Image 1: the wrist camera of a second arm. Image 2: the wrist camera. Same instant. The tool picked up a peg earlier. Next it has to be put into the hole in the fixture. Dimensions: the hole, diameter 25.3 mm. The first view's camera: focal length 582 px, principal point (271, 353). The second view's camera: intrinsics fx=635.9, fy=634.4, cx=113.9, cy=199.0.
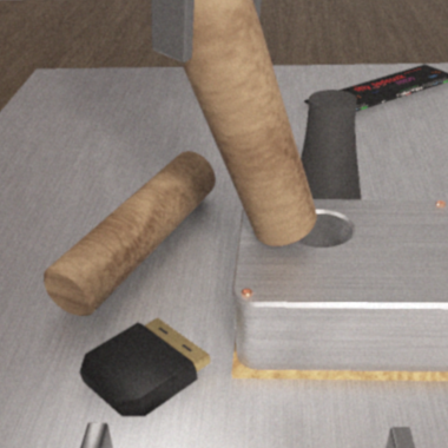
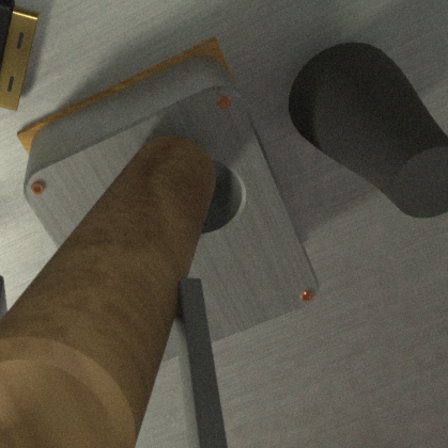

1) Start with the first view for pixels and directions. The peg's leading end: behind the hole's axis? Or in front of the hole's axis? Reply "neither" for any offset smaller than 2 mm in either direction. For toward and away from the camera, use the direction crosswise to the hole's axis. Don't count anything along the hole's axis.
In front
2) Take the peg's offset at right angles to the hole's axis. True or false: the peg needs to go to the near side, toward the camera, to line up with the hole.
False
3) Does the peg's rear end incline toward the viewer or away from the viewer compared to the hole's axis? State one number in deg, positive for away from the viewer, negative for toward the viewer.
-11
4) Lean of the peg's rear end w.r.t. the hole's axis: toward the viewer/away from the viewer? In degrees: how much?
11 degrees toward
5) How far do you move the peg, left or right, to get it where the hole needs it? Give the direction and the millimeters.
13.3 mm right
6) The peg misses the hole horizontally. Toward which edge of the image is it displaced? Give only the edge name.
left
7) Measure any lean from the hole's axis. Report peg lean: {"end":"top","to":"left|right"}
{"end":"top","to":"left"}
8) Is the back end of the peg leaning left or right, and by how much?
Left, 15°
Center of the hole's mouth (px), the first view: (320, 228)
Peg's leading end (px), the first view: (286, 225)
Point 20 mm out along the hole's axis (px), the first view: (323, 181)
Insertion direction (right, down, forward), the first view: [0.02, 0.71, 0.70]
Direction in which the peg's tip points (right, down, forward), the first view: [0.28, 0.55, 0.78]
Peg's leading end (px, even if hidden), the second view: (173, 175)
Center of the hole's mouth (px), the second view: (201, 200)
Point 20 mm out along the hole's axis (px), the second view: (213, 235)
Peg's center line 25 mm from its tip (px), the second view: (157, 204)
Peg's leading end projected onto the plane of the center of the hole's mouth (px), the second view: (171, 170)
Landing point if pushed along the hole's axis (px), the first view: (286, 233)
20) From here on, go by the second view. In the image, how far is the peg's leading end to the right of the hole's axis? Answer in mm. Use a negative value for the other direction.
-5.9
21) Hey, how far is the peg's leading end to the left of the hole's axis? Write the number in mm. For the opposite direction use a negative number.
5.9
